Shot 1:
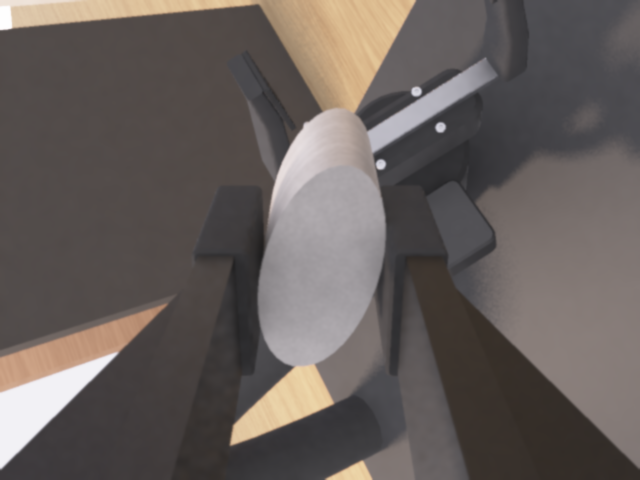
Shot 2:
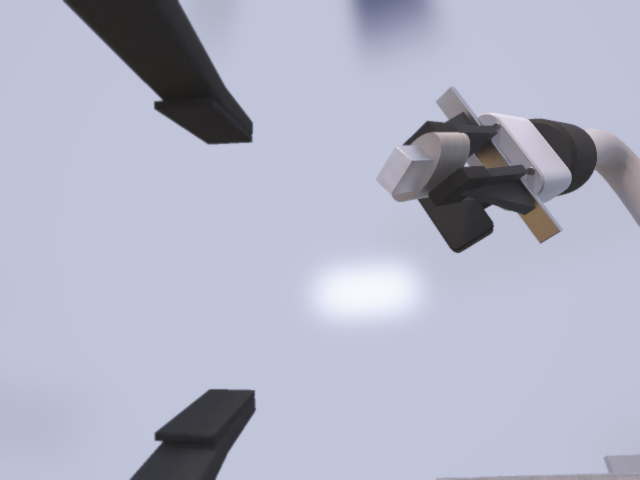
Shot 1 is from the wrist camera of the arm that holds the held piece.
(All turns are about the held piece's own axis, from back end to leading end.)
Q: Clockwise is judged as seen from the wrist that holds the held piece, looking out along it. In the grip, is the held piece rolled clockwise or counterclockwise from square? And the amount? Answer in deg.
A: clockwise, 14 deg
